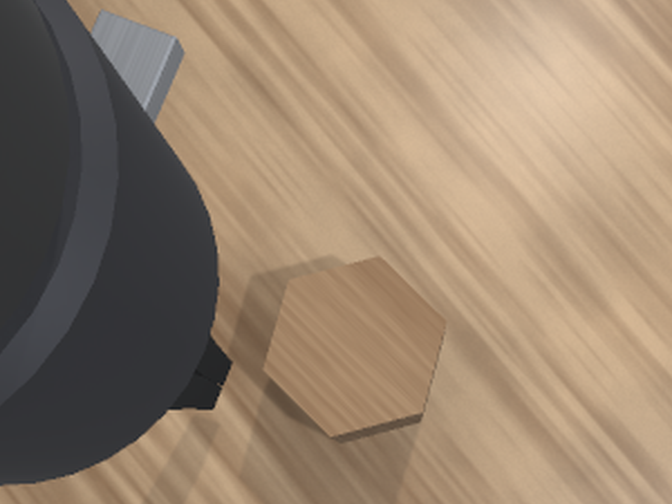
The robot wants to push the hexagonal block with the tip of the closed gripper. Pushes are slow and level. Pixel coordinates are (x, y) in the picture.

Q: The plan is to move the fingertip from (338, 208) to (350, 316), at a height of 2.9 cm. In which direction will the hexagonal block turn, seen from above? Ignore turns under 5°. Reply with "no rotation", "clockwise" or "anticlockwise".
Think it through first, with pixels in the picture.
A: In the picture, it goes mostly down.
The center of mass is at (359, 355). Projected to the push's height, it's at (357, 350).
The push's line passes through the center of mass.
Pushing down, through the center of mass, slides it with almost no turn.
Answer: no rotation
